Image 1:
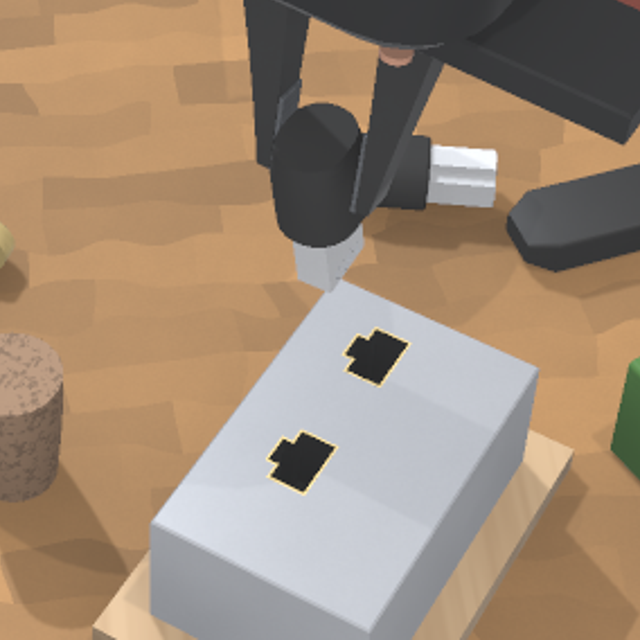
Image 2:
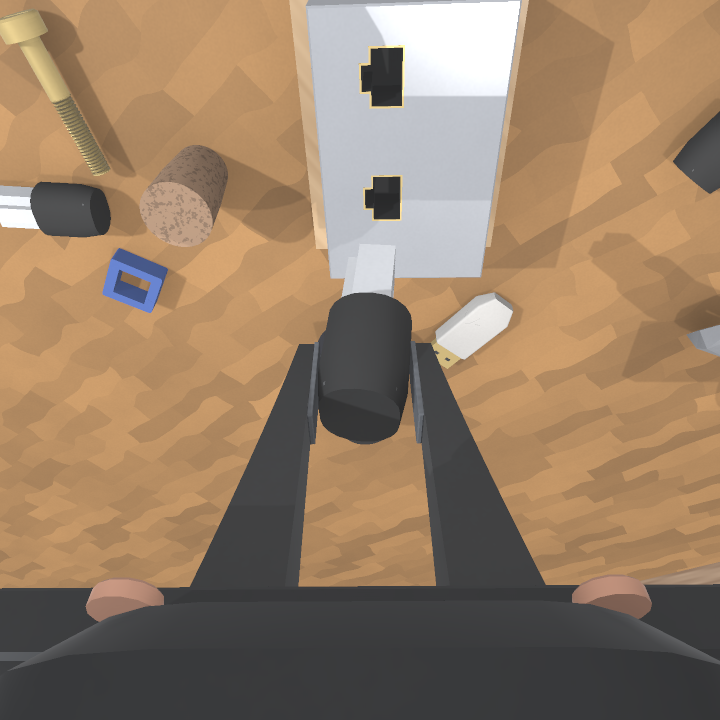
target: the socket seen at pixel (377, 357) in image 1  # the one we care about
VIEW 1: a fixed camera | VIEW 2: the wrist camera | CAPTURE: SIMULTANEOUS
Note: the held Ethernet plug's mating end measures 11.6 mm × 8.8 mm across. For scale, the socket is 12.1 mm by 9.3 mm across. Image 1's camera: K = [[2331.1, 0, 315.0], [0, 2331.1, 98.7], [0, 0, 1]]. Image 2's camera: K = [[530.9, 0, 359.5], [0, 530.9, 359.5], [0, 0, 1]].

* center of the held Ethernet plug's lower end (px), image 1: (331, 263)
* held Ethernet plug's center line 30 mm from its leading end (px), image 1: (317, 152)
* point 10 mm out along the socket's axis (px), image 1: (381, 322)
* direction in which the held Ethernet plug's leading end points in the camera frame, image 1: [0.08, 0.66, 0.75]
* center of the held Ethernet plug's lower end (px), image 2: (377, 267)
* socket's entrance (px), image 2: (386, 78)
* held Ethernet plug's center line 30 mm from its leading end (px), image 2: (361, 396)
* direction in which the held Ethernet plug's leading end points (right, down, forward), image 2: [0.10, -0.79, 0.61]
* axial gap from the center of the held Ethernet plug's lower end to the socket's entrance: 44.9 mm
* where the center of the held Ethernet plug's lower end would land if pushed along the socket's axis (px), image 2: (379, 166)
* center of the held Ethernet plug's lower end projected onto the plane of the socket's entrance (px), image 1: (318, 425)

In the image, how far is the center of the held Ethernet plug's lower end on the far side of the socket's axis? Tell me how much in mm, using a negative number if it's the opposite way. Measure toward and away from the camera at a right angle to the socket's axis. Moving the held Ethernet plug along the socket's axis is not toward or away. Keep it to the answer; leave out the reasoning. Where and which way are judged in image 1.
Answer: -17.9

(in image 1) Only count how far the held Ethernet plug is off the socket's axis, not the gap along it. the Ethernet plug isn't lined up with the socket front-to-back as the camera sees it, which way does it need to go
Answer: back, away from the camera

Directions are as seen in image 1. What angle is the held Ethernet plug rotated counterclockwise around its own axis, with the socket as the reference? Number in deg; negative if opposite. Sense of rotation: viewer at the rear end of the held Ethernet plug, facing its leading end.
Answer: -1

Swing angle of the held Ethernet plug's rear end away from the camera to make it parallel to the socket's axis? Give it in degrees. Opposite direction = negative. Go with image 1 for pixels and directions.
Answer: 5

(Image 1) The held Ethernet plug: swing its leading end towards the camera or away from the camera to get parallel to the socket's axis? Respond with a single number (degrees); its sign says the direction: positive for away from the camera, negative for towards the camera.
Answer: -5

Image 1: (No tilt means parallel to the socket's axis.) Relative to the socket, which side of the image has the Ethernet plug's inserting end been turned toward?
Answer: Right
